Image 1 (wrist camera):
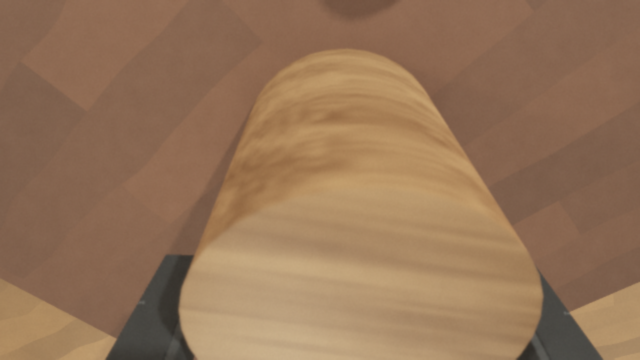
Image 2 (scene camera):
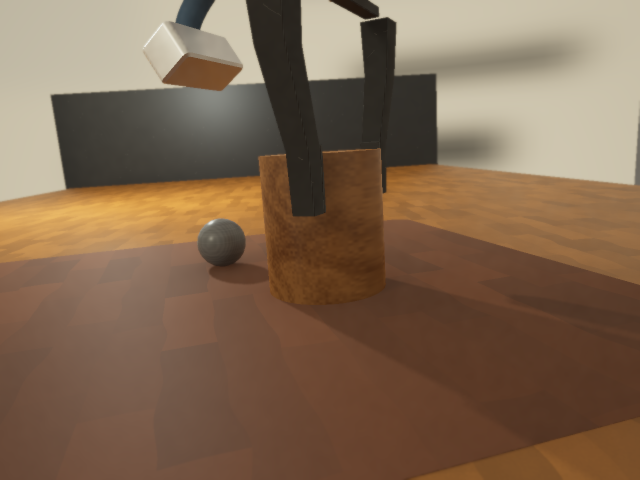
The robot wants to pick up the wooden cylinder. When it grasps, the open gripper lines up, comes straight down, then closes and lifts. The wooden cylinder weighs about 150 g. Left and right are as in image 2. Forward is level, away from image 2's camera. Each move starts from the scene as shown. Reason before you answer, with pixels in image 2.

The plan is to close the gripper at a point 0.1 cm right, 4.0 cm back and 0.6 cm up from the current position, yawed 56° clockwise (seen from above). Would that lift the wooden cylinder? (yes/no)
Open fingertips: (272, 205) and (429, 193)
Their height above the table: 5.4 cm
Way in: clear.
Between the pads: nothing. They close 0.8 cm to the side of it.
Answer: no

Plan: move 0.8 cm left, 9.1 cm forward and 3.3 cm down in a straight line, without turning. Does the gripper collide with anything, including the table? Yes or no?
Path of the gripper's tip: (346, 202) to (330, 232)
Height above the table: 4.8 cm to 1.5 cm
After 0.4 cm, a finger hits the wooden cylinder at (300, 154).
Answer: Yes

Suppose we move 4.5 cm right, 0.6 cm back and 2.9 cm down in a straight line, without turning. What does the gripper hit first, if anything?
Path of the gripper's tip: (346, 202) to (433, 251)
Height above the table: 4.8 cm to 1.9 cm
Nothing is in the way.
Answer: Nothing
